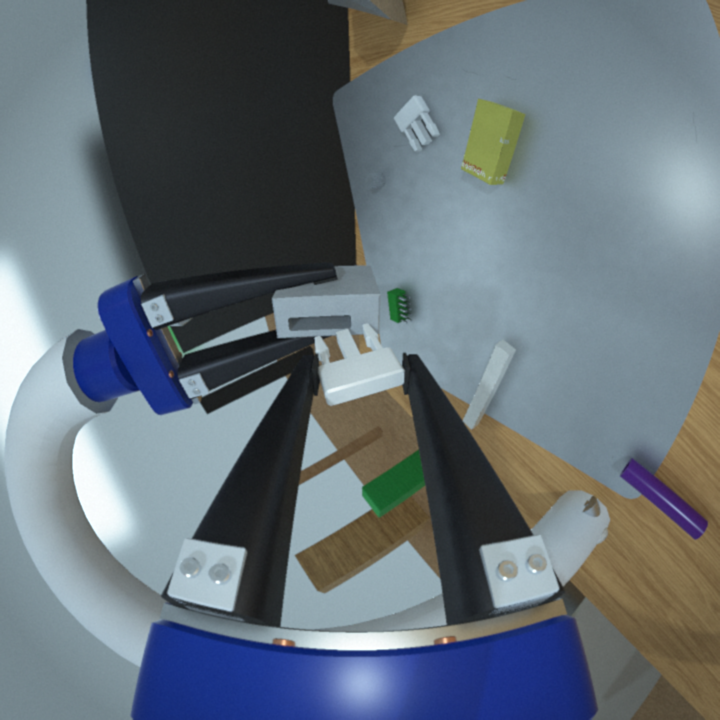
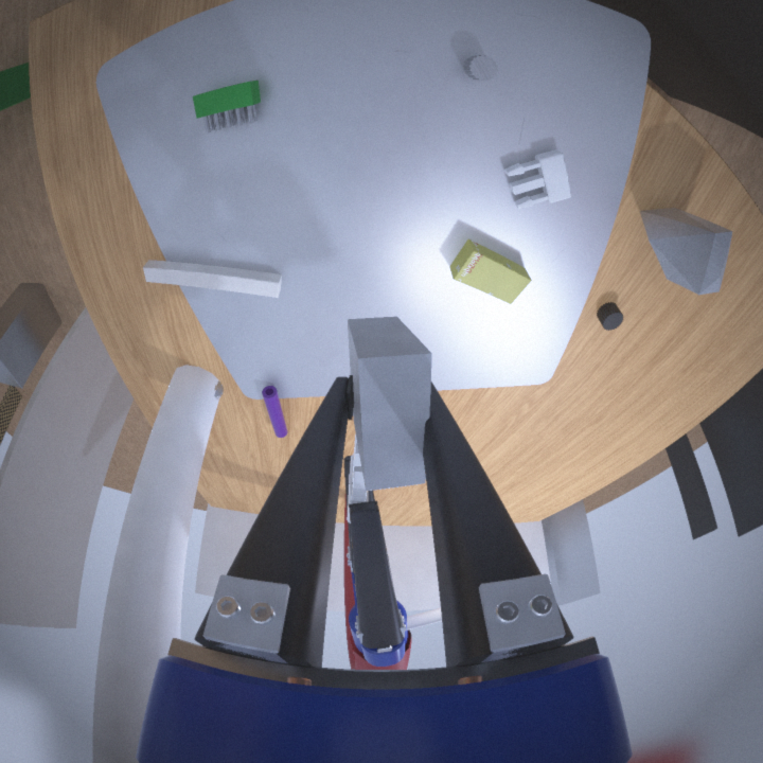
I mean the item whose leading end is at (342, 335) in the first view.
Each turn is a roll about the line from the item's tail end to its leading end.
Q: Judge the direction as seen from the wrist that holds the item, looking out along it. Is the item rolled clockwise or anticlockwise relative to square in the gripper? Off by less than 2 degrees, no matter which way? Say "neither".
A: anticlockwise
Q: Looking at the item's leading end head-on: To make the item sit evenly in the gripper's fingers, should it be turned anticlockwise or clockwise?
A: anticlockwise
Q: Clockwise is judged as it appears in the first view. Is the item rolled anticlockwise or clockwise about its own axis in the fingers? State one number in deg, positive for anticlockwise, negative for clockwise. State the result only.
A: 5.8
